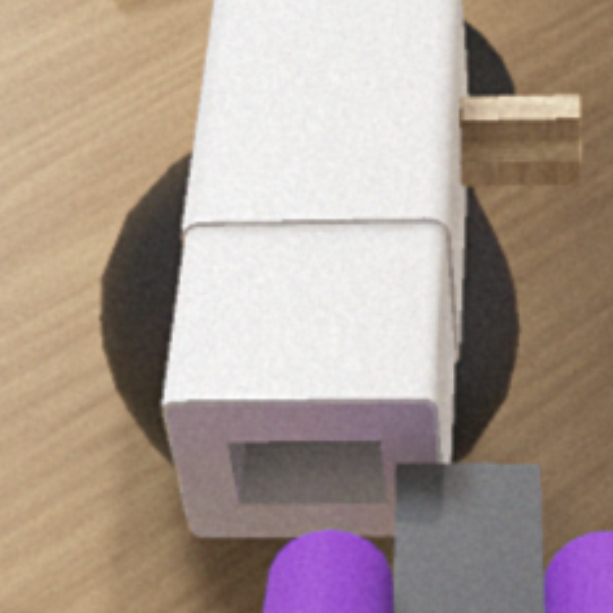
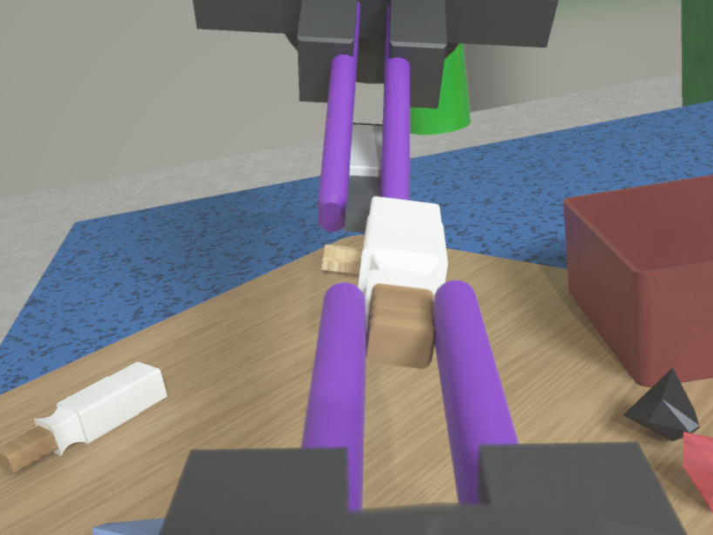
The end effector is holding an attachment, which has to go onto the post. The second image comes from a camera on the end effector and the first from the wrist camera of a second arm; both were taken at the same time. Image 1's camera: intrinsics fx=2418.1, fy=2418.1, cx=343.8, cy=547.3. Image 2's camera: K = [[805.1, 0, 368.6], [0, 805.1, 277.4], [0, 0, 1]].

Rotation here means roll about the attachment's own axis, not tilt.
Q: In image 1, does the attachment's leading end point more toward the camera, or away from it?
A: Toward

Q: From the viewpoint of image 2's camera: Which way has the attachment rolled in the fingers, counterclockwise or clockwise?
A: Clockwise

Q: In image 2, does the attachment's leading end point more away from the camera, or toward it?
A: Away

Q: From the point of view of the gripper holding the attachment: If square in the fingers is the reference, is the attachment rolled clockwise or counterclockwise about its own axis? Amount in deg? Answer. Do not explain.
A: 8° clockwise
